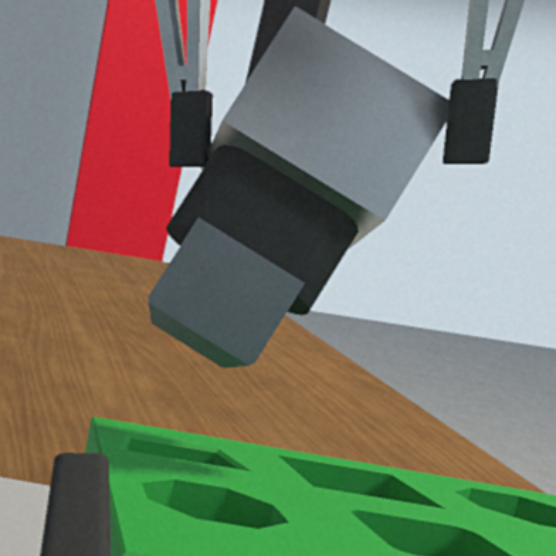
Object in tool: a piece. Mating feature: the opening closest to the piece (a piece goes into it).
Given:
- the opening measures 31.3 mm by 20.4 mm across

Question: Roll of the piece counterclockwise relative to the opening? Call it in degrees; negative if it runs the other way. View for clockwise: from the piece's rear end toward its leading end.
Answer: -6
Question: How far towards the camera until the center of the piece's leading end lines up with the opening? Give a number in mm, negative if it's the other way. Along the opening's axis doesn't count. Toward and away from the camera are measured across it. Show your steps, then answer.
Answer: Leading end at (192,340), opening at (179,450)
Gap along the axis ≈ 28.9 mm
Pushed straight in, it lands at (170,449)
Its miss has a component of 0.9 px towards the camera
Scale that way ≈ 0.74 px/mm
Offset = 0.9 / 0.74 = 1.2 mm
Answer: -1.2
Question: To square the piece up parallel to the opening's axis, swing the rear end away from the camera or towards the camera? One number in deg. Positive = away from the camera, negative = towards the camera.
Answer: -17
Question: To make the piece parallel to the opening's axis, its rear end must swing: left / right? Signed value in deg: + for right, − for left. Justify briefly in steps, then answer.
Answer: Leading end at (192,340)
50 mm back along its center line: (294,178)
If it were straight, that would be at (232,139)
The difference has a component of 69.9 px right
At about 4.03 px/mm, that's 69.9 / 4.03 = 17.3 mm
Its rear end leans asin(17.3 / 50) = 20° that way, so its leading end points left
Answer: -20
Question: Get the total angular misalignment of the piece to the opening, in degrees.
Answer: 26°
